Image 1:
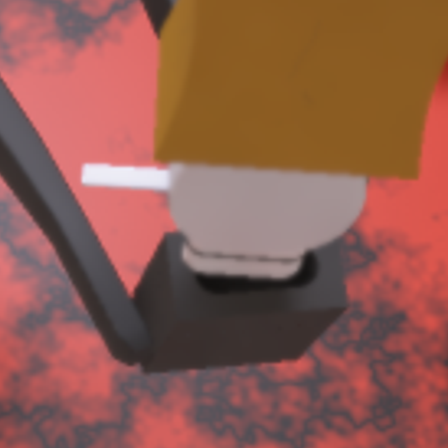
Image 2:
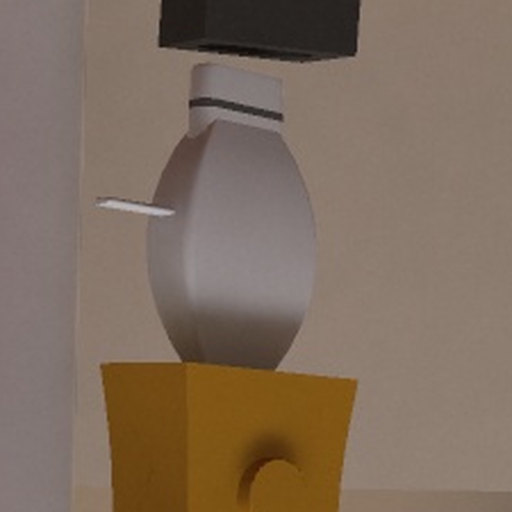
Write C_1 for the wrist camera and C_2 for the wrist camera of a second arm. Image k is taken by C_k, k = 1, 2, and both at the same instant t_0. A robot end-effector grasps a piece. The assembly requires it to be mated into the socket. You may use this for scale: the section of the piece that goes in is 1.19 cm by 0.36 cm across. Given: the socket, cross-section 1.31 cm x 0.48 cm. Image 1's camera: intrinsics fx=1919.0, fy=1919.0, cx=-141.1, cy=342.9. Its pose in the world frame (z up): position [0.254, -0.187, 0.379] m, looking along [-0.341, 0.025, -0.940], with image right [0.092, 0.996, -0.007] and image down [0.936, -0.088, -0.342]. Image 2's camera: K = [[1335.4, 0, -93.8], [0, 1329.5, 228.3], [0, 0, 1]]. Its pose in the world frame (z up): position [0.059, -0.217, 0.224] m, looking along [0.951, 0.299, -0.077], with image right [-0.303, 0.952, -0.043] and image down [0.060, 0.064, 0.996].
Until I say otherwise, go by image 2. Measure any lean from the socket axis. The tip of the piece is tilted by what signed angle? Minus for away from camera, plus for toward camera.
-9°
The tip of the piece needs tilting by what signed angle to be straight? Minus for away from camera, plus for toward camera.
+9°
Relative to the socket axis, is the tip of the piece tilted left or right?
Left
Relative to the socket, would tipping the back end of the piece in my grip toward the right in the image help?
No
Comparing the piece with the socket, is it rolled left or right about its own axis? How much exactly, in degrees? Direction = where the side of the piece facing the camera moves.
Right, 11°
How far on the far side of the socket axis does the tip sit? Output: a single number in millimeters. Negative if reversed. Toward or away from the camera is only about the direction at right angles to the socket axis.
-1.4
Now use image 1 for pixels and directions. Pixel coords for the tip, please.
[240, 260]
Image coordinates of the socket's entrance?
[256, 269]
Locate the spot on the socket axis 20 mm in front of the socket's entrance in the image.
[300, 209]
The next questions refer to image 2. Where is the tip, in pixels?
[237, 74]
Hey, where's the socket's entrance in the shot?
[255, 51]
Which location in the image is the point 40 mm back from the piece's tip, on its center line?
[226, 454]
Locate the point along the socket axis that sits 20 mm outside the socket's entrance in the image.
[241, 237]
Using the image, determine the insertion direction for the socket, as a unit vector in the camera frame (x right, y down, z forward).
[0.07, -1.00, -0.02]
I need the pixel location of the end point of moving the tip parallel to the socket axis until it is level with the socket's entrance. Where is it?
[239, 49]
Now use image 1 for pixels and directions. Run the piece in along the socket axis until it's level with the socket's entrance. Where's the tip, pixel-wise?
[235, 267]
